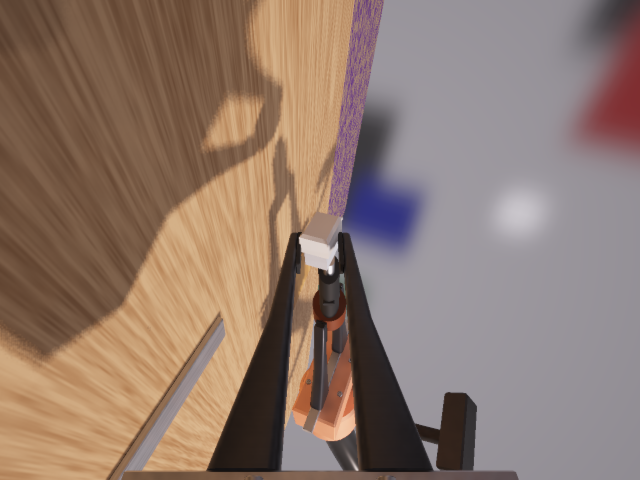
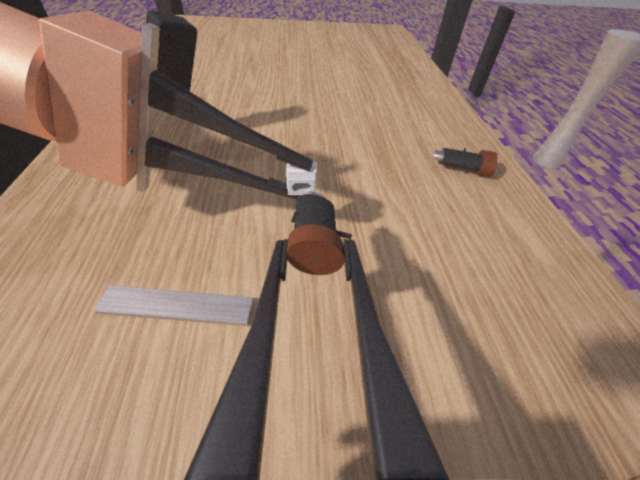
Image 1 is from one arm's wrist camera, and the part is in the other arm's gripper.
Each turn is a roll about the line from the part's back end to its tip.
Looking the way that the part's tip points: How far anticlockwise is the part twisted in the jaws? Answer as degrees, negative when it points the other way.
-19
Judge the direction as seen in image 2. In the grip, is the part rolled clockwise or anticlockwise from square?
Clockwise
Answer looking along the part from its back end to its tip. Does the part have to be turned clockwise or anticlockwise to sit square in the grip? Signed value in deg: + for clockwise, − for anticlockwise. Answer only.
-19
